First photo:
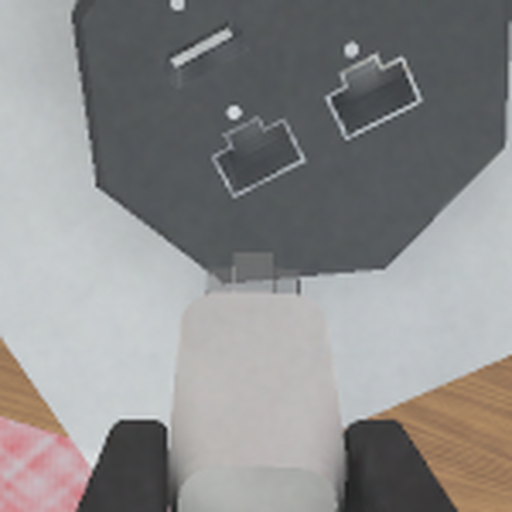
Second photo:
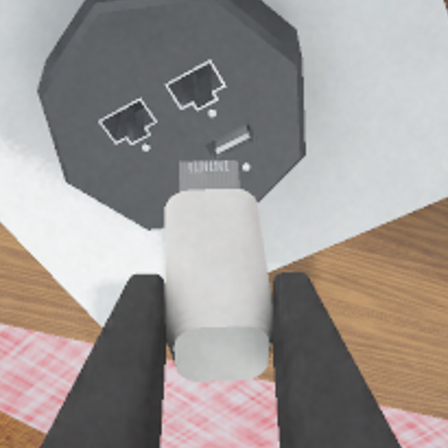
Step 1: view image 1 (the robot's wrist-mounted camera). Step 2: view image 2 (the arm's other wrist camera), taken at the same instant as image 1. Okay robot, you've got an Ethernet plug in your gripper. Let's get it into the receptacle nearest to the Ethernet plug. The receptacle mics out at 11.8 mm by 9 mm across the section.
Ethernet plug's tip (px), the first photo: [251, 290]
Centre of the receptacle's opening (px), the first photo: [258, 158]
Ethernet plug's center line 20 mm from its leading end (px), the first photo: [253, 366]
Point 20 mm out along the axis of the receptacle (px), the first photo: [264, 204]
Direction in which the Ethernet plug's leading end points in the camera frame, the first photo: [0.05, -0.54, 0.84]
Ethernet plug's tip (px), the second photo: [208, 174]
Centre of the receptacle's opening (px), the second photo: [195, 85]
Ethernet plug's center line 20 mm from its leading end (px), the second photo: [212, 236]
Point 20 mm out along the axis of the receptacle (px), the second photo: [195, 129]
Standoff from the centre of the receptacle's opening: 42.2 mm
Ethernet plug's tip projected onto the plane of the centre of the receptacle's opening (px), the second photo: [206, 71]
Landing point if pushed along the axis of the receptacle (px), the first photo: [240, 179]
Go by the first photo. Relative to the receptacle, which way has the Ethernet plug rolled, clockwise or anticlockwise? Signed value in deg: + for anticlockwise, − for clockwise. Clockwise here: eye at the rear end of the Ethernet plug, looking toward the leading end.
-29
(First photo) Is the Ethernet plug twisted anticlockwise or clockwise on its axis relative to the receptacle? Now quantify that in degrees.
29 deg clockwise
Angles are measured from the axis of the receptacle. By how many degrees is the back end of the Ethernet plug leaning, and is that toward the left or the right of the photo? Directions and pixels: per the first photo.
2°, toward the left.
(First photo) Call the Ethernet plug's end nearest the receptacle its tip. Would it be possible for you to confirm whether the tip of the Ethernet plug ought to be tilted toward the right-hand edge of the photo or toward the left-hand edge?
It ought to be tilted toward the left-hand edge.
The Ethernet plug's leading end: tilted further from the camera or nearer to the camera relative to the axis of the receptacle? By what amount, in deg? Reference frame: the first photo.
1 deg nearer
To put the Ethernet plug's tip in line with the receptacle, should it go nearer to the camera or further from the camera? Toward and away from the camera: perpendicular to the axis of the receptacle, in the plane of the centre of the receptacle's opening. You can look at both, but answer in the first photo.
Nearer
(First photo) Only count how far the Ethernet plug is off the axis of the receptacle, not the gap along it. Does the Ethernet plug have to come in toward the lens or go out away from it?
in
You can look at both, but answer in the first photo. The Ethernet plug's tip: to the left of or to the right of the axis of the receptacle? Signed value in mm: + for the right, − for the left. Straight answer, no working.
-3.2
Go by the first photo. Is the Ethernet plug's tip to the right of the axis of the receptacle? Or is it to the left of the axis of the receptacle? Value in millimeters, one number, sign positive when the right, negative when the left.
-3.2
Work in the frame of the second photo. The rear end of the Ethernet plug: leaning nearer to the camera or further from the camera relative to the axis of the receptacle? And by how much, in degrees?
1 deg nearer
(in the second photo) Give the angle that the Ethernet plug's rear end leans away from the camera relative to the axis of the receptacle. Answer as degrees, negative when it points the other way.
-1
